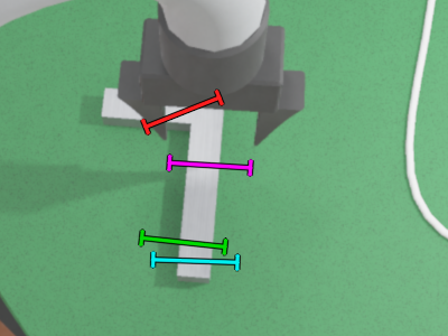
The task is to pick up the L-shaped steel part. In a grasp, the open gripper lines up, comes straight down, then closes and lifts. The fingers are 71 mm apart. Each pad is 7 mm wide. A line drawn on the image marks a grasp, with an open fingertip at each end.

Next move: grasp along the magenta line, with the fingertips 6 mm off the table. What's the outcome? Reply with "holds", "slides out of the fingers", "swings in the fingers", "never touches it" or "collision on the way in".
holds
